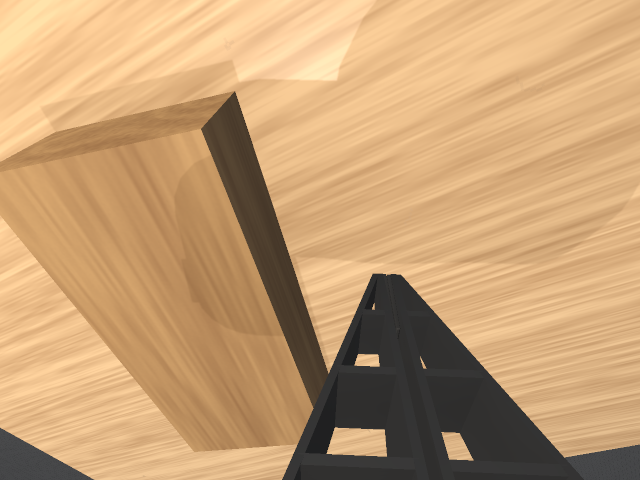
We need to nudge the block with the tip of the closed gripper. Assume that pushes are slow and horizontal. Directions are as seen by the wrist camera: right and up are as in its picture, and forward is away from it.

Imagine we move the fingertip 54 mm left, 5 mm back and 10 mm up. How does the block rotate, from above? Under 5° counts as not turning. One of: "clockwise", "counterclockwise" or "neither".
counterclockwise

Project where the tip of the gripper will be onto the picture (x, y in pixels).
[198, 253]

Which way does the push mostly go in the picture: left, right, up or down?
left

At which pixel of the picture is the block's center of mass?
[210, 309]
